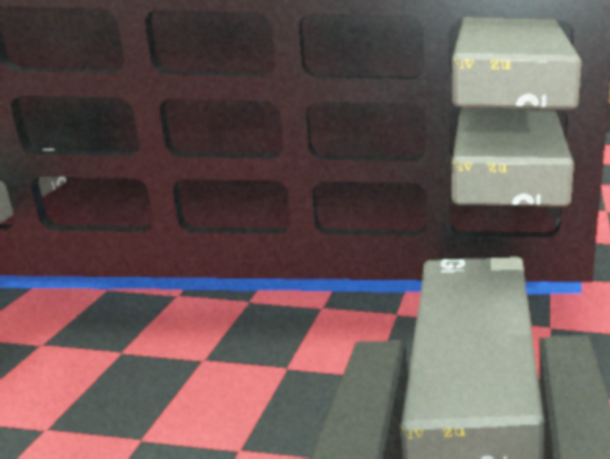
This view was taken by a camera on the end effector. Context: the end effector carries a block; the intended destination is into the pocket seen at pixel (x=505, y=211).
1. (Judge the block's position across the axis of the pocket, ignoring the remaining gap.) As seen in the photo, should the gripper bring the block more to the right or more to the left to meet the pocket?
It should bring it more to the right.

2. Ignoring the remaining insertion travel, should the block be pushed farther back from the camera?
No.

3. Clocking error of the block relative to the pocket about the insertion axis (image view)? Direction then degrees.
CCW 2 deg

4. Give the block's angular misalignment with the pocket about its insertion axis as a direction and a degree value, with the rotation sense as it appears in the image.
anticlockwise 2 deg

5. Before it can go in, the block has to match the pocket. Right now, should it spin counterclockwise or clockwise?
clockwise
